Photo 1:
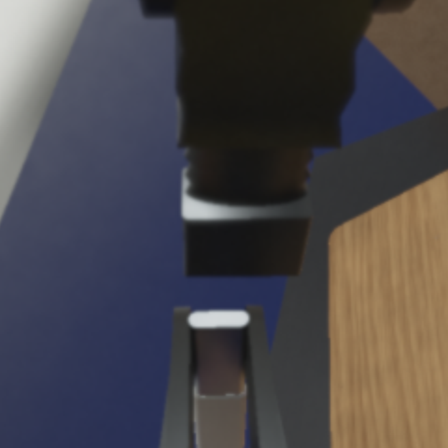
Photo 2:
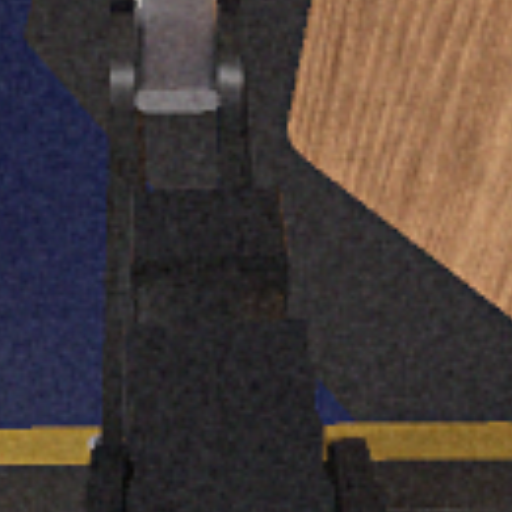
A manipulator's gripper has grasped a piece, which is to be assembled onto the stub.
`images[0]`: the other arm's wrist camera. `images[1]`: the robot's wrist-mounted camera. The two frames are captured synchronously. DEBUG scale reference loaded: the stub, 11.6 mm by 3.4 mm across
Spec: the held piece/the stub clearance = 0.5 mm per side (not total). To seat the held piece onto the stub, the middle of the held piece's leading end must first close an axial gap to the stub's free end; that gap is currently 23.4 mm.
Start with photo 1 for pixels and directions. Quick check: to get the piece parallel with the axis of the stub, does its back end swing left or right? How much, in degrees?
Left, 2°
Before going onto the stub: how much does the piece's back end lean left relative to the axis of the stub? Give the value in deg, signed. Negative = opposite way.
-2
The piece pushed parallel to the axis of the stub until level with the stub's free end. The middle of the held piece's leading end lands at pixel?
[238, 332]
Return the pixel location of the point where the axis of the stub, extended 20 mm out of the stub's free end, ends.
[217, 252]
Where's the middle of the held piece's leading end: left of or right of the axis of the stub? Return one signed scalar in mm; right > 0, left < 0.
+3.9
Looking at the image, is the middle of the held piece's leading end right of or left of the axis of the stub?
Right
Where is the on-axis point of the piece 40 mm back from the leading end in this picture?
[261, 26]
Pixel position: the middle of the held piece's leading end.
[240, 253]
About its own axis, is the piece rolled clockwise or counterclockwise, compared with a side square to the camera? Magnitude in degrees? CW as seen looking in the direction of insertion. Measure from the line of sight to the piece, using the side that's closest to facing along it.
Counterclockwise, 7°
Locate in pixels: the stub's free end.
[218, 318]
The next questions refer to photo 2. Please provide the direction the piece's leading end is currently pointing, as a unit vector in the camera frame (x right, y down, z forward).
[-0.06, -0.71, 0.70]
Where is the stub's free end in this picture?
[177, 100]
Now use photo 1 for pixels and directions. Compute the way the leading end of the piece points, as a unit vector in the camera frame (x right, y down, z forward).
[-0.04, 0.60, 0.80]
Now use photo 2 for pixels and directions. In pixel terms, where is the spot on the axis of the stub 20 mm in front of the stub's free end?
[175, 184]
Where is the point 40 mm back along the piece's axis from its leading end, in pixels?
[223, 450]
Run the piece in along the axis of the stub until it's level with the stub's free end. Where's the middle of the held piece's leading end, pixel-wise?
[204, 121]
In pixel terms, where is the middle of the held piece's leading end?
[205, 221]
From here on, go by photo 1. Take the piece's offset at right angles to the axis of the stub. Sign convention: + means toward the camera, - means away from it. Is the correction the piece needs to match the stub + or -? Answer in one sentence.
The correction is -.
